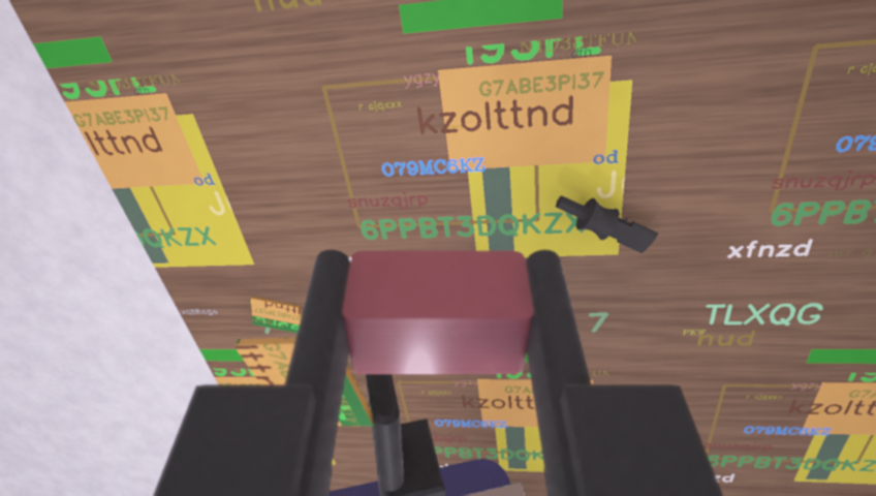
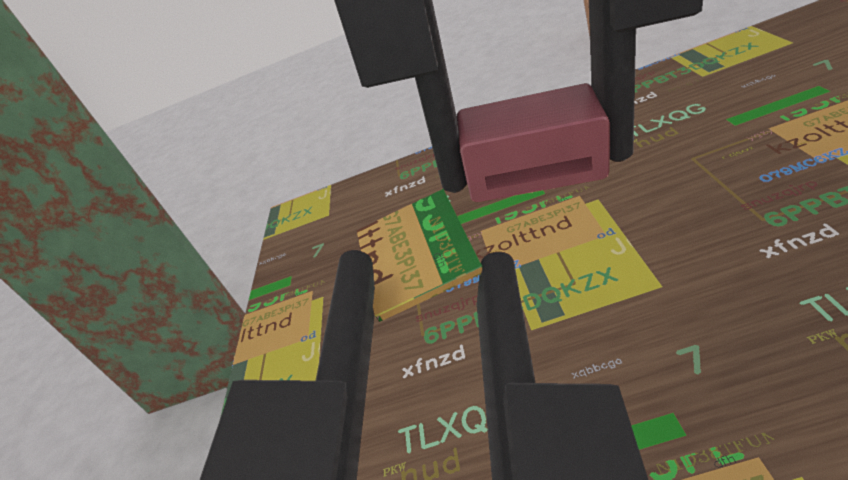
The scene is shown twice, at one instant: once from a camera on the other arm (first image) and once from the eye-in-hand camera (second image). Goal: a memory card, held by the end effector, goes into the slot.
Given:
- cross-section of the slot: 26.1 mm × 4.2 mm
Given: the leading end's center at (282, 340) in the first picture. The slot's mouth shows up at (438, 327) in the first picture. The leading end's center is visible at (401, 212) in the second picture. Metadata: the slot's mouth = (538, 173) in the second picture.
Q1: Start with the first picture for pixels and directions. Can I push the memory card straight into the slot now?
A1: No. Tilt the memory card's tail end 12° to the left and 7° away from the viewer, pivoting on its leading end. Turn it 9° clockwise, as seen from its tail end. Shift the memory card 34.0 mm to the right and 7.9 mm toward the viewer. Then push it straight in.
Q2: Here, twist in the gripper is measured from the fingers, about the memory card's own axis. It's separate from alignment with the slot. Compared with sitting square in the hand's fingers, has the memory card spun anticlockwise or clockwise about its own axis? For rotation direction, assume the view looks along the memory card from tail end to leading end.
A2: Anticlockwise
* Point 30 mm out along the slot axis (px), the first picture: (438, 404)
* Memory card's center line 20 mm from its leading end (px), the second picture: (417, 259)
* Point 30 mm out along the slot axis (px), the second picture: (562, 257)
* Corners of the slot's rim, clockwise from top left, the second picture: (484, 176), (592, 156), (592, 170), (487, 190)
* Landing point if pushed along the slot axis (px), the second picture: (401, 200)
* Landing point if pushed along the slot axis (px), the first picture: (278, 326)
